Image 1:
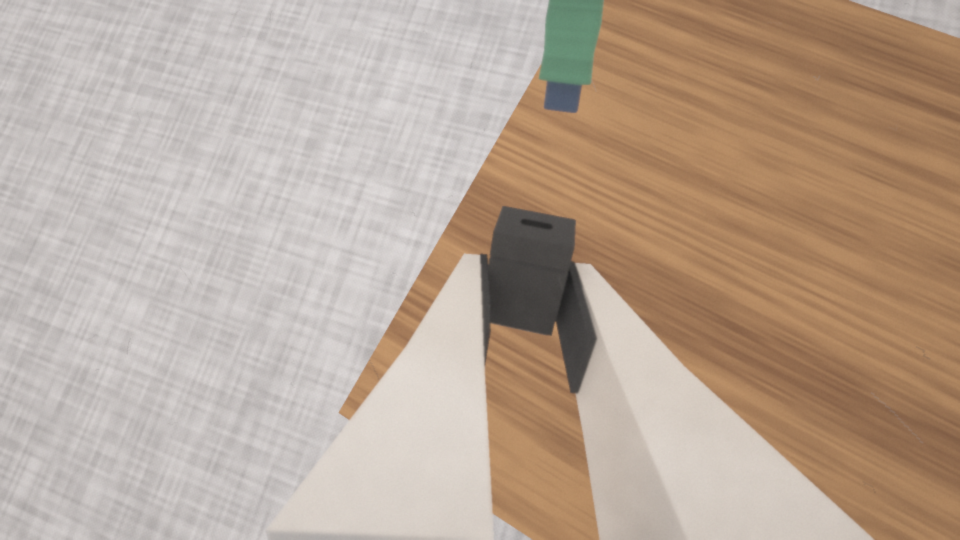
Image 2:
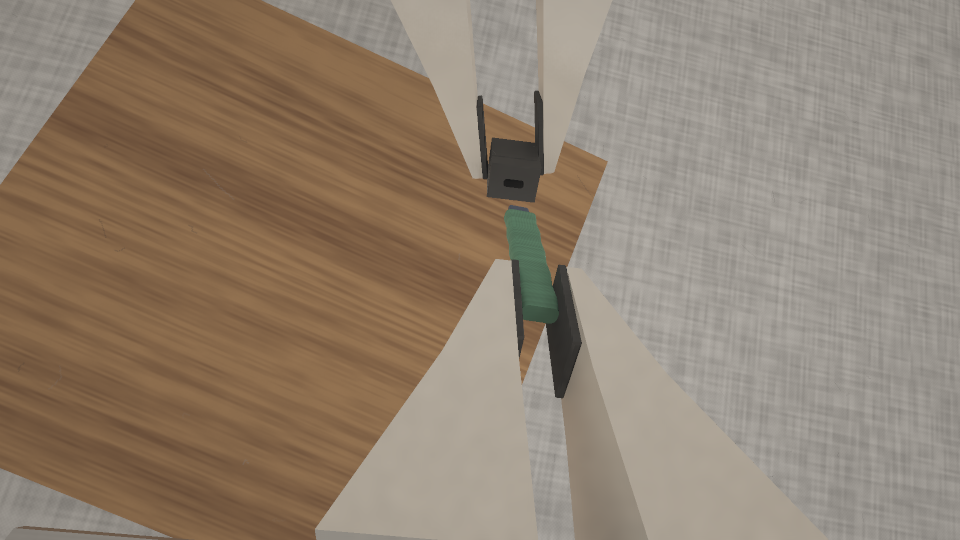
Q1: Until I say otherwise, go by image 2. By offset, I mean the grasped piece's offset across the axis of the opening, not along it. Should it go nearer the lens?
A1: No
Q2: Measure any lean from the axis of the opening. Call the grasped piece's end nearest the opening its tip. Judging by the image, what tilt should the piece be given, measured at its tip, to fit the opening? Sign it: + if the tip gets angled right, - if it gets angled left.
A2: 3°
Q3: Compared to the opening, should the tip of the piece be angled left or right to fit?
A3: Right.
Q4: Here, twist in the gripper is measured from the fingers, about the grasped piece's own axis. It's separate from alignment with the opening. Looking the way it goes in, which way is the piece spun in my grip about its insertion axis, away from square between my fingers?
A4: Clockwise
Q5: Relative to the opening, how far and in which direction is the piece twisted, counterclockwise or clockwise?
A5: It's twisted 6° clockwise.
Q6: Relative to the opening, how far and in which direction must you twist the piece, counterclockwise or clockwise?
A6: Twist it 6° counterclockwise.
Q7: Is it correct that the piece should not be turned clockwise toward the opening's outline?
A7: Yes
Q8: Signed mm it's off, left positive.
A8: -0.7 mm
